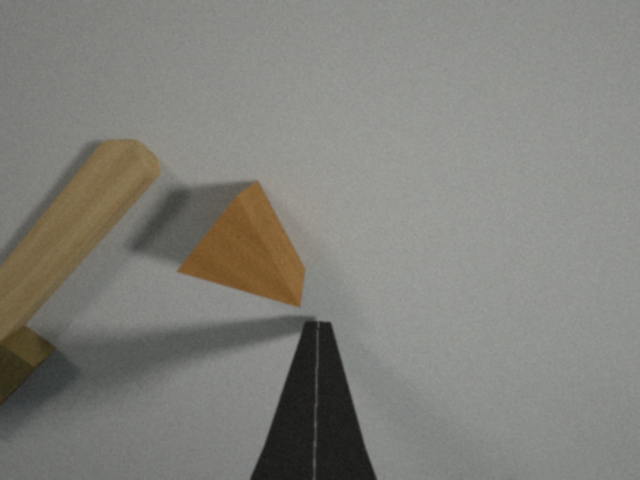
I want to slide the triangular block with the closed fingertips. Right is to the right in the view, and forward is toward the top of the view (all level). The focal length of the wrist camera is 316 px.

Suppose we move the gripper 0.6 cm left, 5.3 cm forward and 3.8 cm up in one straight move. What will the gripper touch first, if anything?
The triangular block

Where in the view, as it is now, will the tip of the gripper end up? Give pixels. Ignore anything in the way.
[295, 243]

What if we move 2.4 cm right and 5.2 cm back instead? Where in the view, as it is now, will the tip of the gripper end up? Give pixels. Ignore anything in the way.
[366, 415]
